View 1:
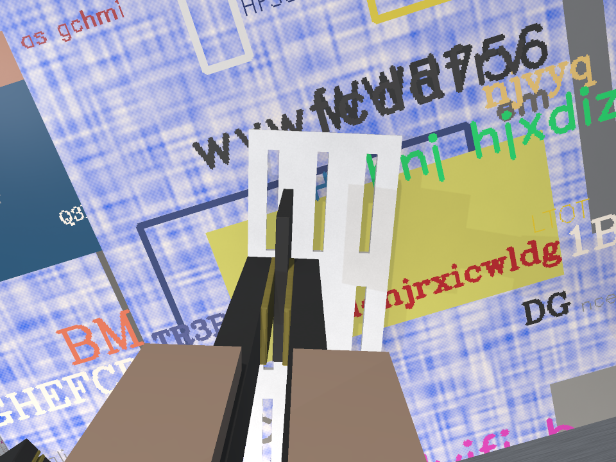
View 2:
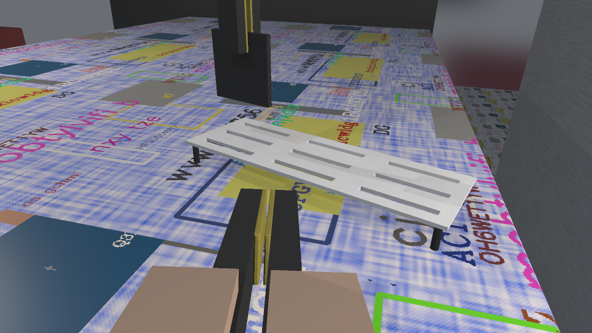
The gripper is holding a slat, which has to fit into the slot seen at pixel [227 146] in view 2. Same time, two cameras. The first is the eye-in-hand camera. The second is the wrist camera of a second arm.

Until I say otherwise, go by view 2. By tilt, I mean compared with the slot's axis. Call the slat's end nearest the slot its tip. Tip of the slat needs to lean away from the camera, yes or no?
No
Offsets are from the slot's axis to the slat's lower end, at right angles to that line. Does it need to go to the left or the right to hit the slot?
left
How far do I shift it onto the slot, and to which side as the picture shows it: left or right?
13.4 mm to the left
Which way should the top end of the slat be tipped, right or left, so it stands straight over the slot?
It should be tipped right.
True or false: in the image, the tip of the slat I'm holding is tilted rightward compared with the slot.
True
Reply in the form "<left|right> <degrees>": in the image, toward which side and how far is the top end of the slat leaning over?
left 2
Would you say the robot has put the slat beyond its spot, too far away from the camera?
No
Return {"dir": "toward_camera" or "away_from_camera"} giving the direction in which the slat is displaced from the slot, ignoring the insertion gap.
{"dir": "toward_camera"}
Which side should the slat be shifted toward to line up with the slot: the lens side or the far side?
the far side
